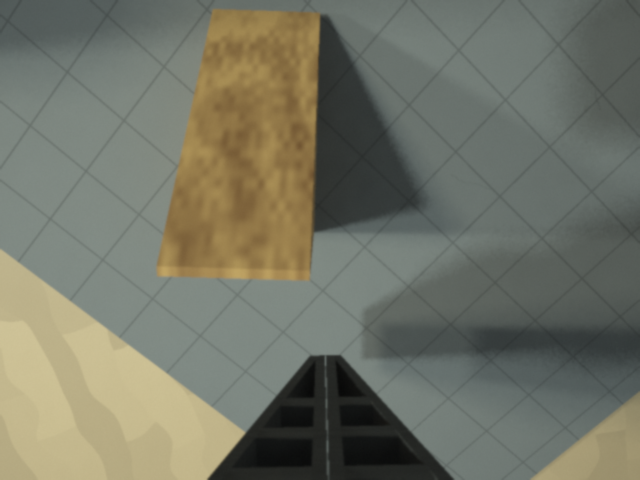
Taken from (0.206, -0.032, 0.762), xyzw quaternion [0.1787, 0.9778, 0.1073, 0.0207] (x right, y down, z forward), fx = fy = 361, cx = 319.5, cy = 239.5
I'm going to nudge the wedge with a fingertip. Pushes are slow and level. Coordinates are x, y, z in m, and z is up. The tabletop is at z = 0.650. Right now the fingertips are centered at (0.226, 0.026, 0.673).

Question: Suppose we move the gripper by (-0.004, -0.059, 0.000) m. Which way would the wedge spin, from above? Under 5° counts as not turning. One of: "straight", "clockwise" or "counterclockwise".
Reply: straight
